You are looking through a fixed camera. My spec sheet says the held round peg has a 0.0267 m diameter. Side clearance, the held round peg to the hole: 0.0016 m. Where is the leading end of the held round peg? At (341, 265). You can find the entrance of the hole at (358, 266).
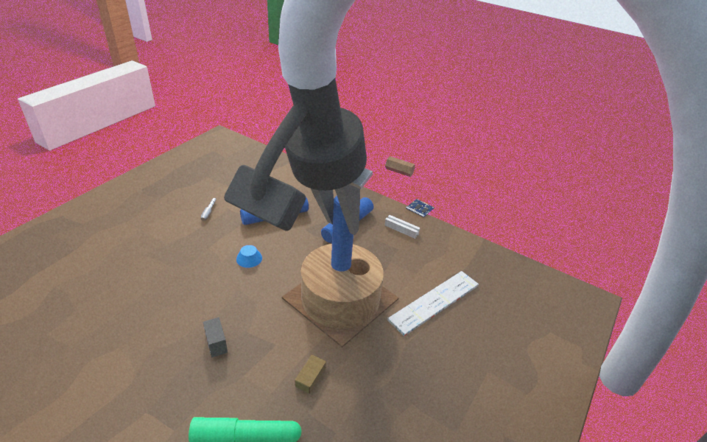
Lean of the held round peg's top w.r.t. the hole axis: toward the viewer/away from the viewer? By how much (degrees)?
Toward, 0.1°

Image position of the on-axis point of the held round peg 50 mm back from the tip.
(342, 236)

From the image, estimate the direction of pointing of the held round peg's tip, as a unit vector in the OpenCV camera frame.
[-0.06, 0.77, 0.63]

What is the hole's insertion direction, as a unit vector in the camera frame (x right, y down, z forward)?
[-0.06, 0.77, 0.63]

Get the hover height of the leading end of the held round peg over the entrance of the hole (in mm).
0.2 mm

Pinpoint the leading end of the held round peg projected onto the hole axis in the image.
(358, 266)

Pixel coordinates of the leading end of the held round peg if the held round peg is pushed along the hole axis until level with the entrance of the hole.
(341, 265)
